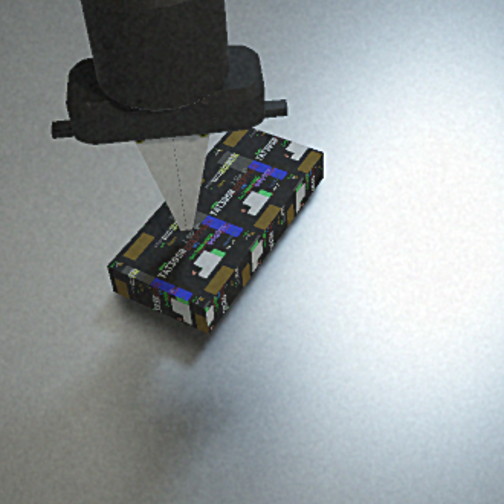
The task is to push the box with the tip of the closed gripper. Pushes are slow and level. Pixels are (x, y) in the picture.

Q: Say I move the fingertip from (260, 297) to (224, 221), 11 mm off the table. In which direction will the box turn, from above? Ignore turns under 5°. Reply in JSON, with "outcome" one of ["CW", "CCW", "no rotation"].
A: {"outcome": "CW"}
